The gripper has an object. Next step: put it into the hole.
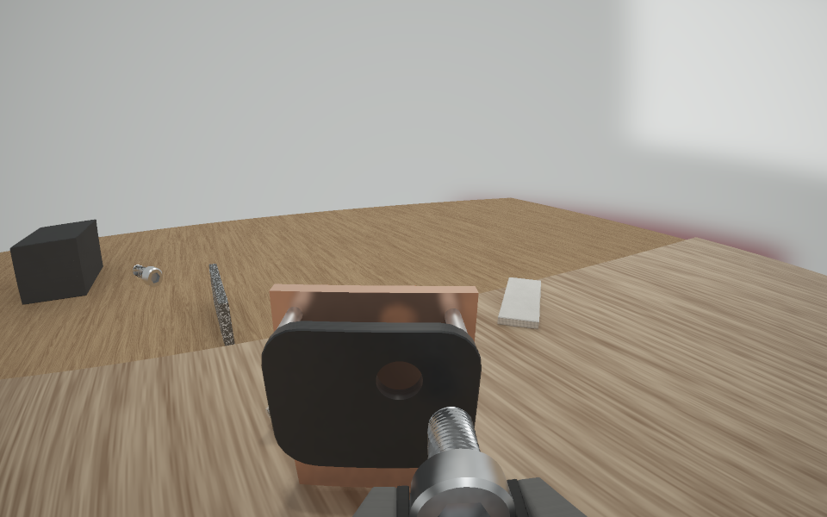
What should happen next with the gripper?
Swing the object's rear end 3° to the right and 15° away from the viewer, pivoting on its leading end. Move the object 0.0119 m to the left and 0.0106 m toward the viewer. Then slide it straight in.
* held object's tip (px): (450,425)
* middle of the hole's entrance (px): (399,381)
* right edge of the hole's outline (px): (422,378)
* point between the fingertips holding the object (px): (456,495)
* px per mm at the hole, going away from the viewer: 3.1
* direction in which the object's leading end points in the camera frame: [0.02, -0.02, 1.00]
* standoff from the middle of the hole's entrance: 0.0082 m
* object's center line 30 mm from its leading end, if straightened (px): (467,514)
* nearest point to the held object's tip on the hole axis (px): (399,399)
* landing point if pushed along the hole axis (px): (446,407)
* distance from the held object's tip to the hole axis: 0.0160 m
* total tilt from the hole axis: 15°
